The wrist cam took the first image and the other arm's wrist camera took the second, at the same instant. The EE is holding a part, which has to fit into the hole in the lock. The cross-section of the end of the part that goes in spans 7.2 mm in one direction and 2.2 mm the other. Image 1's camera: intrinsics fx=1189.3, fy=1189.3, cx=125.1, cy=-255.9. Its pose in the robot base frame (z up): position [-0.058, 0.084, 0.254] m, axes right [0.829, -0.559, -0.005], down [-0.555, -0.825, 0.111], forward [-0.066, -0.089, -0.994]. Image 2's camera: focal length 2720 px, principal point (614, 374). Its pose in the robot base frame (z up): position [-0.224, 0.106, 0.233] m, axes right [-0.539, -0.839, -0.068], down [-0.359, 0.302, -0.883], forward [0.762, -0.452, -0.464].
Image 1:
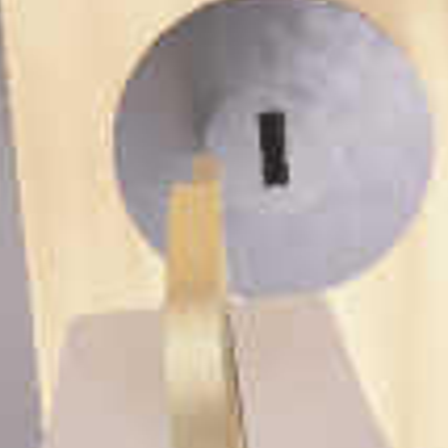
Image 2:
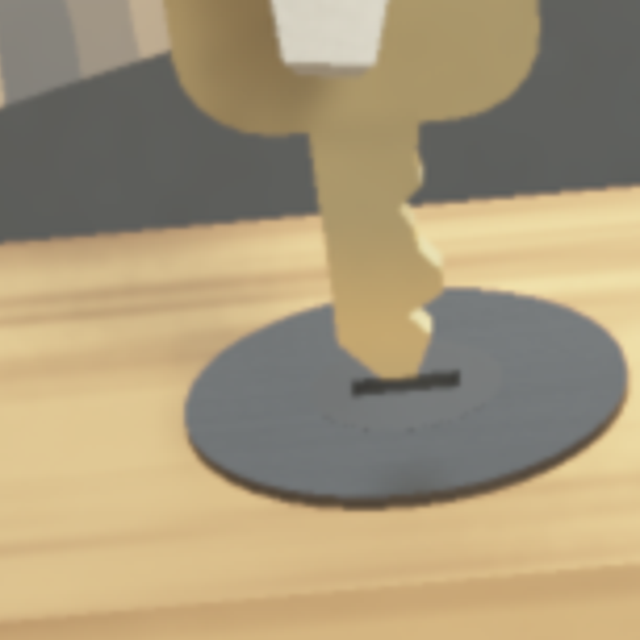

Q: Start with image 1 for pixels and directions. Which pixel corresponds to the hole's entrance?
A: (273, 149)

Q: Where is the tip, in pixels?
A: (208, 177)

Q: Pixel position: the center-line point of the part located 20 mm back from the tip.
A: (208, 305)

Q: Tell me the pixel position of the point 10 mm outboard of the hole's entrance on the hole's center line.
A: (287, 201)

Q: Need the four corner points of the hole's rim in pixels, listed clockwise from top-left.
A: (257, 112), (283, 110), (289, 185), (263, 187)

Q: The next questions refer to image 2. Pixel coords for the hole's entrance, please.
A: (406, 384)

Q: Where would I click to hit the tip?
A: (399, 368)

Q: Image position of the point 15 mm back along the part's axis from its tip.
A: (373, 166)

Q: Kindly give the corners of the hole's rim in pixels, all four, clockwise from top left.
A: (352, 380), (460, 370), (461, 387), (351, 397)

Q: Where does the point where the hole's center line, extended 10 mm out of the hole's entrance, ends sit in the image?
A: (390, 252)

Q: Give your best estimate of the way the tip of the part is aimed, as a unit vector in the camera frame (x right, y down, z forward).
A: [0.07, 0.85, 0.52]

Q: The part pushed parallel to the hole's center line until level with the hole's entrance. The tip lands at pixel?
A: (406, 428)

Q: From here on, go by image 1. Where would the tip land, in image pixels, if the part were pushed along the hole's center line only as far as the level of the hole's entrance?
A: (205, 154)

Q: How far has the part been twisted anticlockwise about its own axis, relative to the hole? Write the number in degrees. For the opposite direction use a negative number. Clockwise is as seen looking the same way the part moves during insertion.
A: 0

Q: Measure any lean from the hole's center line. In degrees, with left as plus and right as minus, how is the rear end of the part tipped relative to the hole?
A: +4°

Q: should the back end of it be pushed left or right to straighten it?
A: right
